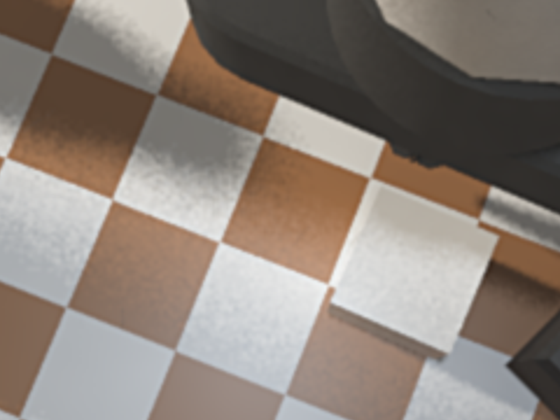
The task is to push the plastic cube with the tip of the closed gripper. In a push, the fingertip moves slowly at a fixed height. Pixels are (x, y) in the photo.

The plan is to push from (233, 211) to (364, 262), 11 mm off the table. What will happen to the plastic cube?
It slides along with almost no turn.
